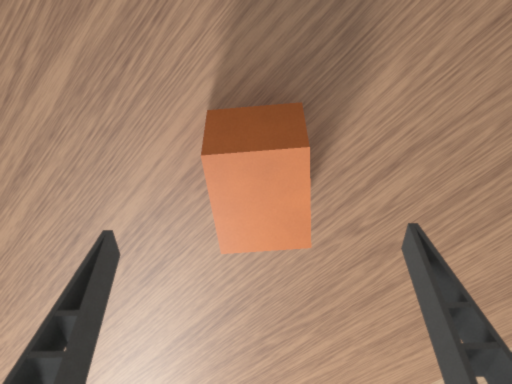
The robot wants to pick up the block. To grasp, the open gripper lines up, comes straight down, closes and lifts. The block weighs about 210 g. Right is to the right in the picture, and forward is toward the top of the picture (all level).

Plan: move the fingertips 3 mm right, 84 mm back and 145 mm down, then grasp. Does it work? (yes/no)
yes

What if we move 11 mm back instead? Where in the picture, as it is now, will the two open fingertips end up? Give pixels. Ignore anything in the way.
(123, 265) and (397, 259)

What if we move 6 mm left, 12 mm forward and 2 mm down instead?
(91, 211) and (393, 204)

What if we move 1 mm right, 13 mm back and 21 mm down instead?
(138, 224) and (384, 219)
